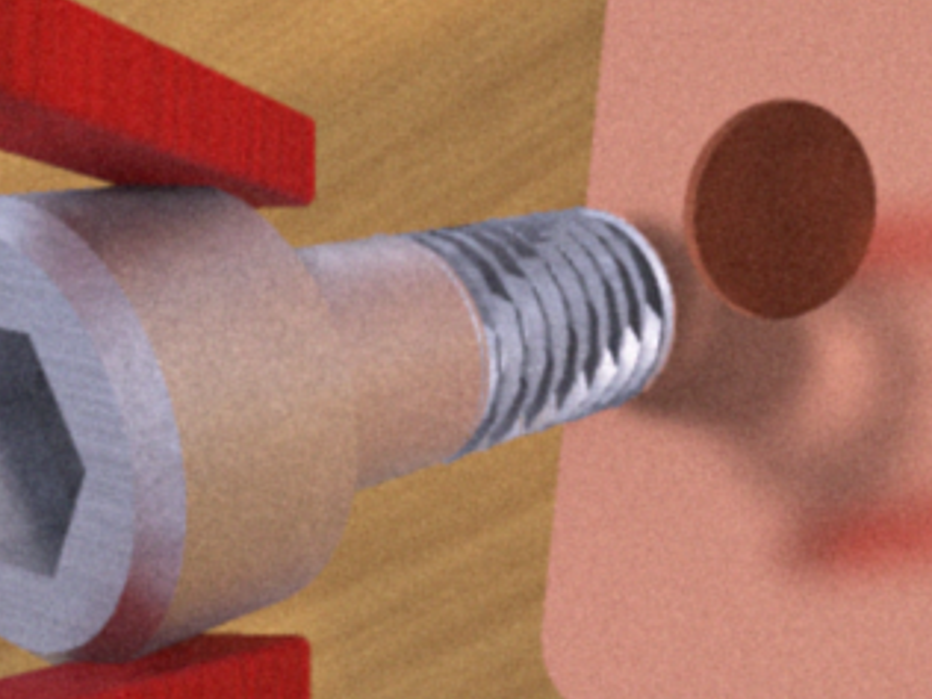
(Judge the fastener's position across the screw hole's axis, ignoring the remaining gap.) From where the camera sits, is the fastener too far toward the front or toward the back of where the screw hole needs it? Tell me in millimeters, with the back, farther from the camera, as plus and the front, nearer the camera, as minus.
+18 mm
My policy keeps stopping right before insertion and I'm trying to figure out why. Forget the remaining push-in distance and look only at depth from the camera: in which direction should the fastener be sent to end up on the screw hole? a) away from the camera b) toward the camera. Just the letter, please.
b
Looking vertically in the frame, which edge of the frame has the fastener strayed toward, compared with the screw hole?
The bottom edge
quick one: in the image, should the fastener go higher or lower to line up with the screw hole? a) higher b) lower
a
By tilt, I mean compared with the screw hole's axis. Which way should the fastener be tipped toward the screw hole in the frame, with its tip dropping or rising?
dropping
